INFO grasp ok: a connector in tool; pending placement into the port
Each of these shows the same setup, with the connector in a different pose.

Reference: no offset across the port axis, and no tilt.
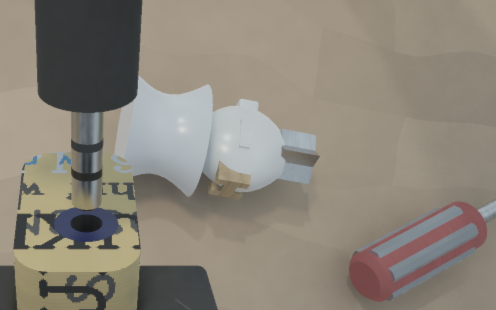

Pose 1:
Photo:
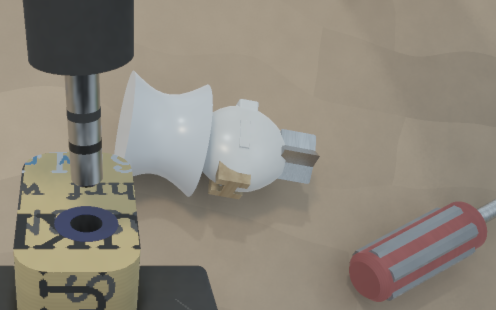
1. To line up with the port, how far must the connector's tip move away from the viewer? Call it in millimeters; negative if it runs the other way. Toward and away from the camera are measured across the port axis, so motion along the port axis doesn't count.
3

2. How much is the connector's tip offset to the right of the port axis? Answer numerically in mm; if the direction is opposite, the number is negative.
0

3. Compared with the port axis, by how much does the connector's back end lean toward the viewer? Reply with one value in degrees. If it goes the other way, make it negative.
-2
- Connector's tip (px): [87, 182]
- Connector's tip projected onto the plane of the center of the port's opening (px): [86, 236]

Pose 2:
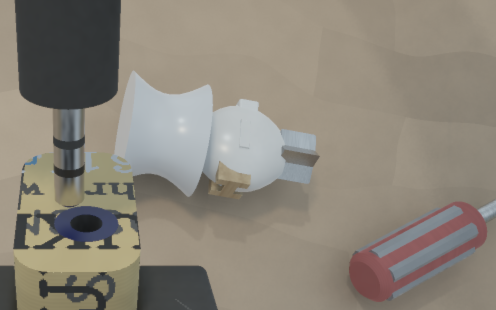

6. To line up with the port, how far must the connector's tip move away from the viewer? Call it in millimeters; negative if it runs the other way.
-1

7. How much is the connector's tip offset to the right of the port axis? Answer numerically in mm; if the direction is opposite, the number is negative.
-2

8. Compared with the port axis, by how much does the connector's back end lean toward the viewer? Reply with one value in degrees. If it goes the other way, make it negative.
0
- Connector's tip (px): [69, 201]
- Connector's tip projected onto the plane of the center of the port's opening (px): [69, 218]

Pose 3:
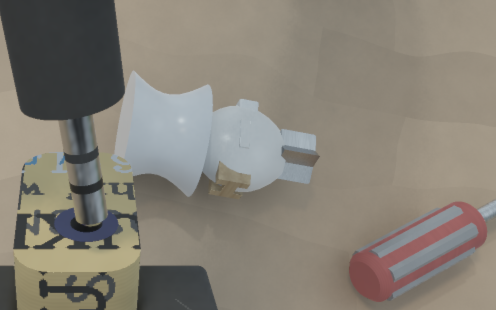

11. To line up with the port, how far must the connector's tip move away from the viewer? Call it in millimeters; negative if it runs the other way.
6

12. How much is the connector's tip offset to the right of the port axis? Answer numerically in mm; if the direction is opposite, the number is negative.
1

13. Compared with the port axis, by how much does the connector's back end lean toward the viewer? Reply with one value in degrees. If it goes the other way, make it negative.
-2
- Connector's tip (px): [92, 220]
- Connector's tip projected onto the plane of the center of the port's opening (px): [91, 252]

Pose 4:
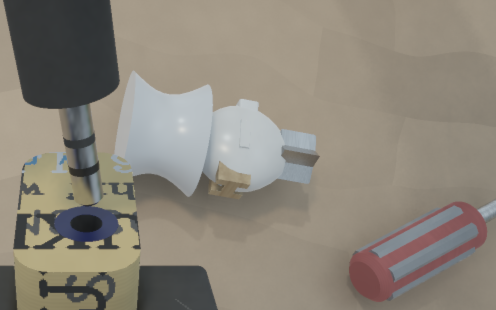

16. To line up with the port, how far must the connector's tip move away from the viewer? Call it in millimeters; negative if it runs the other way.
-1

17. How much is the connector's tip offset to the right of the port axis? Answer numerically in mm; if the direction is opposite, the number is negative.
0

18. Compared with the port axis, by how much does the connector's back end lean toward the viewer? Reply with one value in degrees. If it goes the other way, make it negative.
-1
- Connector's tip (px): [89, 200]
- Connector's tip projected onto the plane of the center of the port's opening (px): [89, 217]

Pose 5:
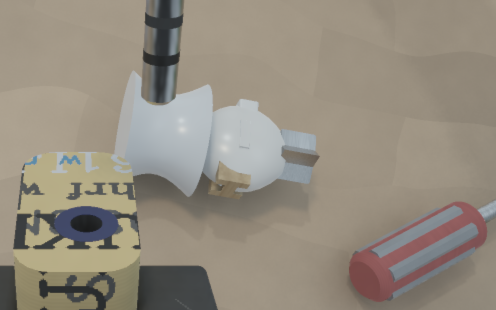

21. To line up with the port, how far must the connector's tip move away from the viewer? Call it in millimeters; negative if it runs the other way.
3

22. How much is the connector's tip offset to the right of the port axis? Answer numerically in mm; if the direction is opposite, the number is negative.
7

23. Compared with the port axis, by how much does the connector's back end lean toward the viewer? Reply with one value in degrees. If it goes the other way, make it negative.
0
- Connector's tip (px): [158, 100]
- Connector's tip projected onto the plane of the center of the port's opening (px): [147, 241]

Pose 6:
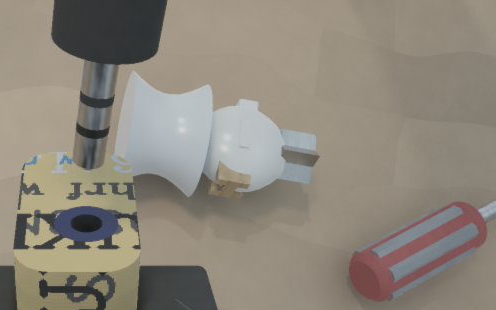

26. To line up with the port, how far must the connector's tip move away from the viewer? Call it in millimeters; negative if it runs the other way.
2

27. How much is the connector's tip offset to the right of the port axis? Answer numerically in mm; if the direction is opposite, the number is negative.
0

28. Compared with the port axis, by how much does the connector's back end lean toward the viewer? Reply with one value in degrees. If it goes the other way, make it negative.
3
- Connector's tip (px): [87, 164]
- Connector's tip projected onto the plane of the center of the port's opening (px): [86, 231]
